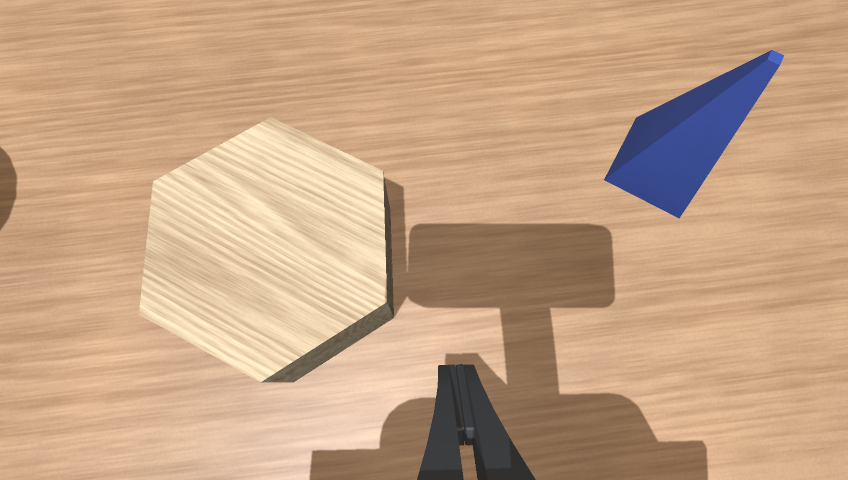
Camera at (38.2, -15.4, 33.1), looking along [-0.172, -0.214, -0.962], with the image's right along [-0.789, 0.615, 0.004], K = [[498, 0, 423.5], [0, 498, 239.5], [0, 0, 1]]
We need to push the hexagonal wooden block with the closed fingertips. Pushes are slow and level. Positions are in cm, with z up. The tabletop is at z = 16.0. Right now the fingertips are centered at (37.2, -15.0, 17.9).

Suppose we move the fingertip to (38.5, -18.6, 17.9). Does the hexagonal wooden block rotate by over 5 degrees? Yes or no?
No

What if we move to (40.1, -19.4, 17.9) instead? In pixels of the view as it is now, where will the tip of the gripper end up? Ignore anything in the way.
(292, 313)
